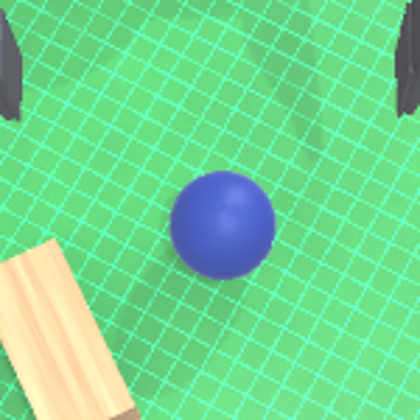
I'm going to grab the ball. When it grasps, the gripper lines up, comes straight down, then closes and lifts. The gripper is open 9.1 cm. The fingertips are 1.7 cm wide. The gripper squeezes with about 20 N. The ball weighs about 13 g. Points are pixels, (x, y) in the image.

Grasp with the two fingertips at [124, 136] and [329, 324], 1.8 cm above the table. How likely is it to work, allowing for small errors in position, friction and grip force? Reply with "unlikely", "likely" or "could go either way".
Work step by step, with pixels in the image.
Way in: clear.
The fingers overlap it by 1.7 cm from their tips.
Width at the pads: 3.3 cm
Once gripped, the pads press on it about 10° from head-on.
Weight: about 13 g
Center of mass: [222, 226], 0.1 cm horizontally from the middle of where it's gripped
The pads can hold that.
Answer: likely
